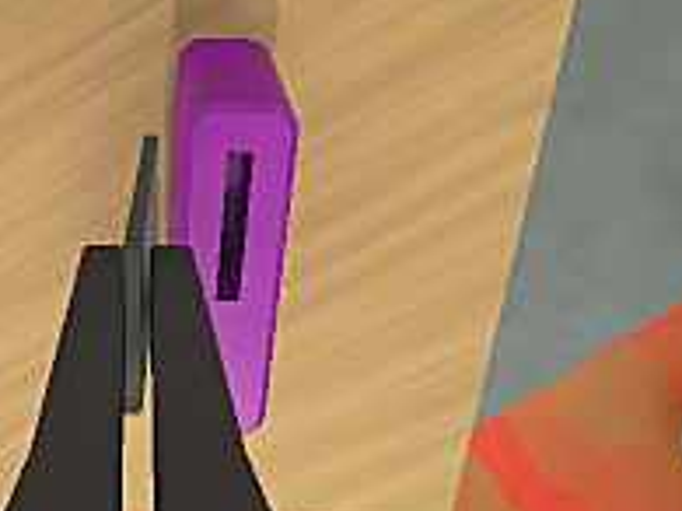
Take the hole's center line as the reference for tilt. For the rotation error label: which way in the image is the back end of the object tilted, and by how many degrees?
Left, 4.8°
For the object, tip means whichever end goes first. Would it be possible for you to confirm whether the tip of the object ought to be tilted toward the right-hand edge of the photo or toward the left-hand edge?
It ought to be tilted toward the left-hand edge.
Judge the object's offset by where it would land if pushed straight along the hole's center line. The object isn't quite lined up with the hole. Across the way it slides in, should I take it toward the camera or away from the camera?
away
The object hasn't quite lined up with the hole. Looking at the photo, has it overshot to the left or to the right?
It has overshot to the left.
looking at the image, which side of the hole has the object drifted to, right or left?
left
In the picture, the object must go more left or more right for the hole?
More right
